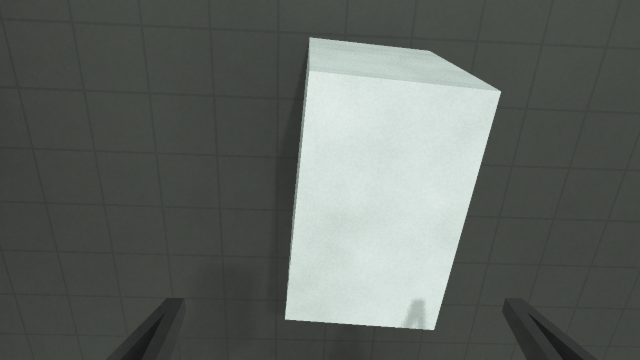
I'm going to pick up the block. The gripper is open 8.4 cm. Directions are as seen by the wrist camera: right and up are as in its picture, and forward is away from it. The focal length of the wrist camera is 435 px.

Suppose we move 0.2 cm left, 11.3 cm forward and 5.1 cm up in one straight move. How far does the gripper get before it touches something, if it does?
About 5.2 cm

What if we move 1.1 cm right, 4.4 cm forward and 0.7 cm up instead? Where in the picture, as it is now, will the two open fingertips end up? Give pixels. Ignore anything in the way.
(252, 250) and (481, 251)

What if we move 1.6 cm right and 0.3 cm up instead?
(247, 291) and (564, 292)

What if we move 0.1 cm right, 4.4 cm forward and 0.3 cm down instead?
(225, 277) and (455, 278)

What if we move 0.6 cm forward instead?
(192, 298) and (494, 298)

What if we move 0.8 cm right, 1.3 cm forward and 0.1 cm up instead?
(225, 289) and (511, 289)

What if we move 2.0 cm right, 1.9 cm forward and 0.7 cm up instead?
(270, 263) and (543, 264)
